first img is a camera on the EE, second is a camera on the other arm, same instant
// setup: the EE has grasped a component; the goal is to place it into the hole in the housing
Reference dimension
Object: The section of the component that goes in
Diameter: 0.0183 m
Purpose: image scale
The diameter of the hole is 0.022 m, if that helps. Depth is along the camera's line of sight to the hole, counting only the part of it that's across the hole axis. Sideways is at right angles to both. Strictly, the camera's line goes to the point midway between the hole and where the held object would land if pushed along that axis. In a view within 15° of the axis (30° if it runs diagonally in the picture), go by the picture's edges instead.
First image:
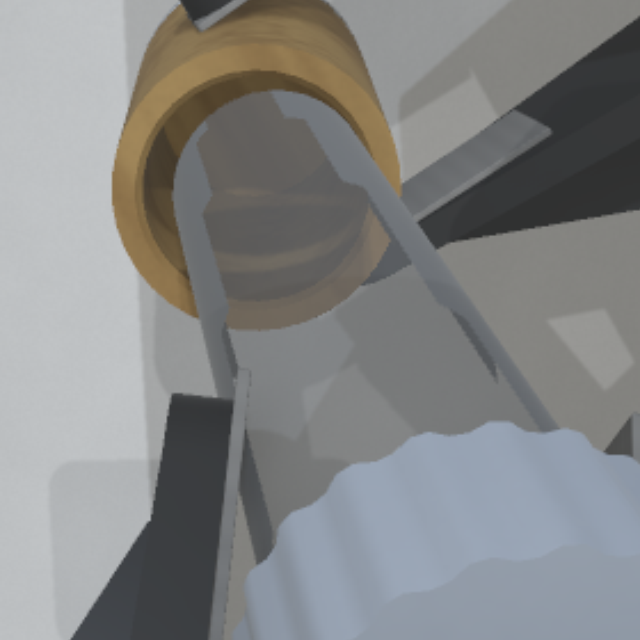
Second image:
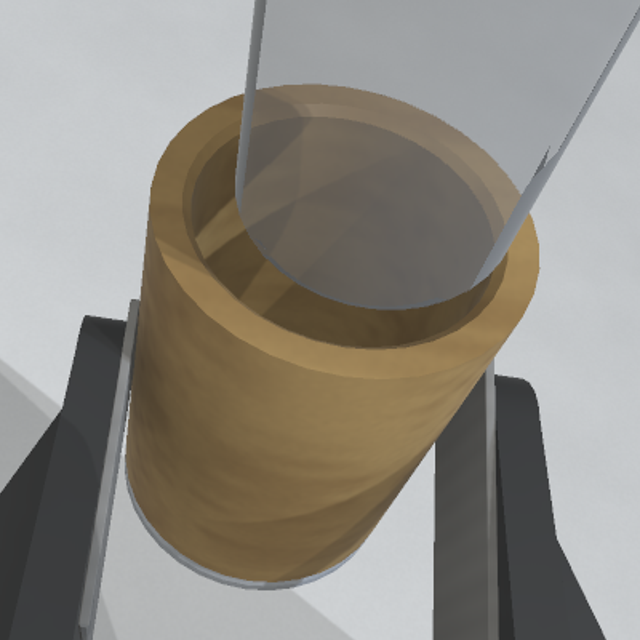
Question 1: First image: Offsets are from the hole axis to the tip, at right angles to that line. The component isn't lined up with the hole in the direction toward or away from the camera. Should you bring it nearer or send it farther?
Farther

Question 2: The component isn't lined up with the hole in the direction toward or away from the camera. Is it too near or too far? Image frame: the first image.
Too near

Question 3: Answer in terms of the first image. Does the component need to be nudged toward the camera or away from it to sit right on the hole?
Away from it

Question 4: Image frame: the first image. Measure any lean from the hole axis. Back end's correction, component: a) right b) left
b

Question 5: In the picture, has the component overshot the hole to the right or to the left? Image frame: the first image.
It has overshot to the right.

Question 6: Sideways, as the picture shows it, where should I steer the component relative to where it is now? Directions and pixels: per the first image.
Further left

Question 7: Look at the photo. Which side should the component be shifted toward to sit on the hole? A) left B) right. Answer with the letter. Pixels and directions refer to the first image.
A
